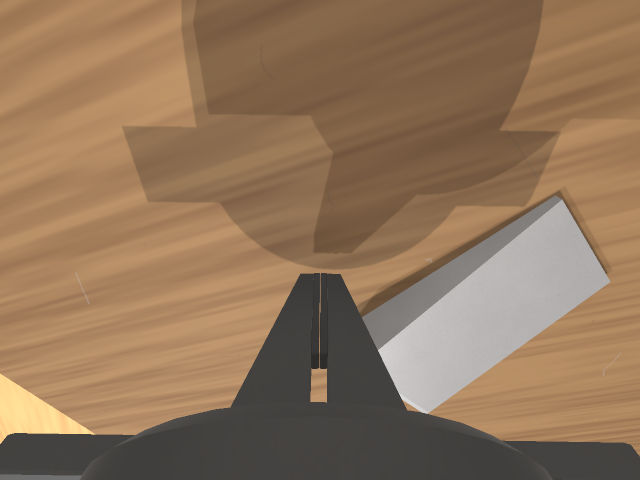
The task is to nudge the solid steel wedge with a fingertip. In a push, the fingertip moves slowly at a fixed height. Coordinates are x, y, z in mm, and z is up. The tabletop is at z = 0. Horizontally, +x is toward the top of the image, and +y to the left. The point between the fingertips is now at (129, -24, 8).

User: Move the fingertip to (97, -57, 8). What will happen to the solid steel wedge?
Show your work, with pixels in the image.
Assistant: The push goes from (320, 280) to (401, 342).
In the image, it goes mostly right.
The center of mass is at (451, 328).
The push's line passes below the center of mass.
Pushing right, below the center of mass, turns it counterclockwise.
Answer: It slides, and turns counterclockwise by about 20° (seen from above).

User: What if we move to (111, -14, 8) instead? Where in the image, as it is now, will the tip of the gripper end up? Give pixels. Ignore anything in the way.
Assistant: (292, 316)

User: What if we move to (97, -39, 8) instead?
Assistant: (356, 341)

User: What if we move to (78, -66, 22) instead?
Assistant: (425, 402)
